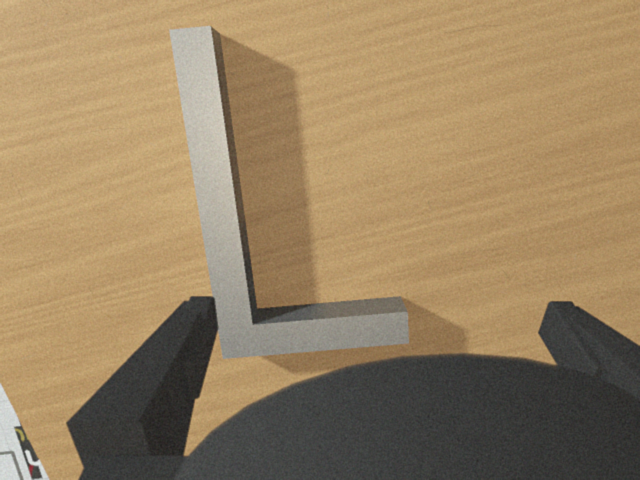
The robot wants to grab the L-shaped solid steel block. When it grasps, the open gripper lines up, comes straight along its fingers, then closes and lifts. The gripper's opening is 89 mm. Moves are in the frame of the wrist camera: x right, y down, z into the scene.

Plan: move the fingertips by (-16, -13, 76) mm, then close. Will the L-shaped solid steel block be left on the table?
Yes

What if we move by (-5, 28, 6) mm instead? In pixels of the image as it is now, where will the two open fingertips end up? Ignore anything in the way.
(204, 407) and (515, 410)
